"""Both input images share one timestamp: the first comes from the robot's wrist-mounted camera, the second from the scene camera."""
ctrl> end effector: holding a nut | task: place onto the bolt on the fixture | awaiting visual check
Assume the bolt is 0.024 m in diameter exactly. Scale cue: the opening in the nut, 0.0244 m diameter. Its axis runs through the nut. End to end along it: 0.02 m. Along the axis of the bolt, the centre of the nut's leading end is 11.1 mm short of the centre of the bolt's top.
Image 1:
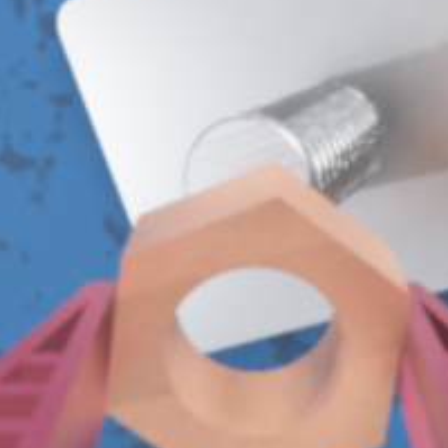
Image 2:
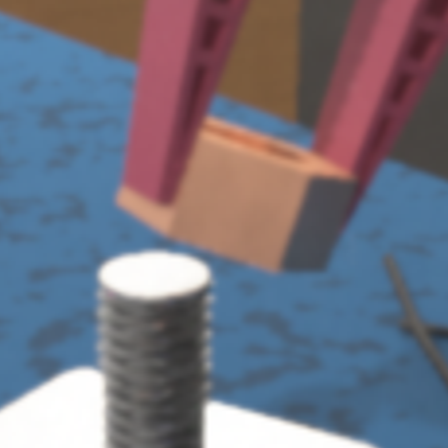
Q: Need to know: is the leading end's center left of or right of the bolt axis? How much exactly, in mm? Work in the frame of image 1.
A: Right, 5.7 mm
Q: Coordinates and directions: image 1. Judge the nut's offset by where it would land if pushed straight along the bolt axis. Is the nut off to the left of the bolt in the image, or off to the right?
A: It's off to the right.
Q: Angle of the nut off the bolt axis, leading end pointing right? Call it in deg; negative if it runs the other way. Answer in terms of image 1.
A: -21
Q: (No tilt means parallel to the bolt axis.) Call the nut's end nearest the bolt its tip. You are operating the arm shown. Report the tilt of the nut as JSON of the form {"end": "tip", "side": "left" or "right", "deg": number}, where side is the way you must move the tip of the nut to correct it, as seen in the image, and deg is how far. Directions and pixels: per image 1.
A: {"end": "tip", "side": "right", "deg": 21}
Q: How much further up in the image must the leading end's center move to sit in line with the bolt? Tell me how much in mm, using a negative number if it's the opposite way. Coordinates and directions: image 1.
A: 14.9
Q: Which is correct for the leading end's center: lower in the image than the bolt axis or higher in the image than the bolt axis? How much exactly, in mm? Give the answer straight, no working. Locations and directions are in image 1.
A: Lower, 14.9 mm
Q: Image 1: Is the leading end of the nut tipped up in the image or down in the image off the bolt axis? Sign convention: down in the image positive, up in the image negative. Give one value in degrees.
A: -2
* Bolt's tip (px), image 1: [246, 186]
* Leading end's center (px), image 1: [255, 298]
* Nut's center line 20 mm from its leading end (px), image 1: [255, 352]
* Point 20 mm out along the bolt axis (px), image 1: [196, 215]
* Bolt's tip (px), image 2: [154, 274]
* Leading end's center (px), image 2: [220, 239]
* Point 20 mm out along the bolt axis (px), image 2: [155, 182]
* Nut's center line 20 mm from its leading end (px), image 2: [253, 144]
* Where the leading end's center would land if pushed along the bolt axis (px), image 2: [220, 290]
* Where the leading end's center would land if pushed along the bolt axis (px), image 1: [279, 278]
